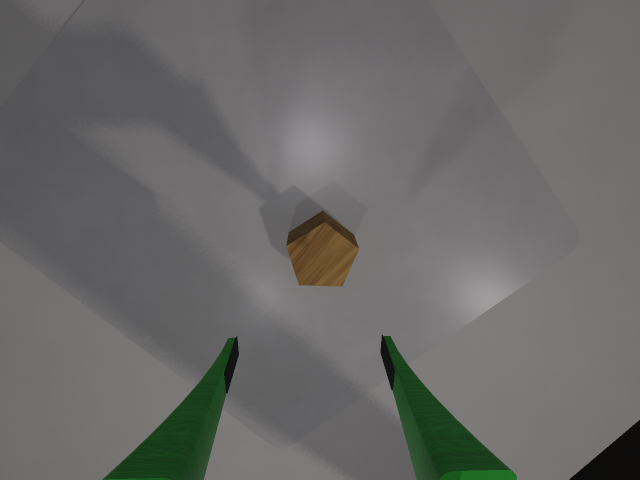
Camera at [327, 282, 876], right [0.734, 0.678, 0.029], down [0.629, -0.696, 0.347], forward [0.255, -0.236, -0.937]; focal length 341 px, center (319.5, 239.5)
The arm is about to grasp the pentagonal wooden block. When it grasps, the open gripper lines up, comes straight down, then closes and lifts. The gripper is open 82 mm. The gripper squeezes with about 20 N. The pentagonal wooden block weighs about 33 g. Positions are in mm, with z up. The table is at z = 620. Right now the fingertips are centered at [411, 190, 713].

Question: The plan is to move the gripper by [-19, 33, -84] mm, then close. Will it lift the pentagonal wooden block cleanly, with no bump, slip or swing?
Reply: Yes

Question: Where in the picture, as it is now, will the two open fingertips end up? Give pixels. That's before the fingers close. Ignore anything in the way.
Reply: [266, 235] and [373, 235]
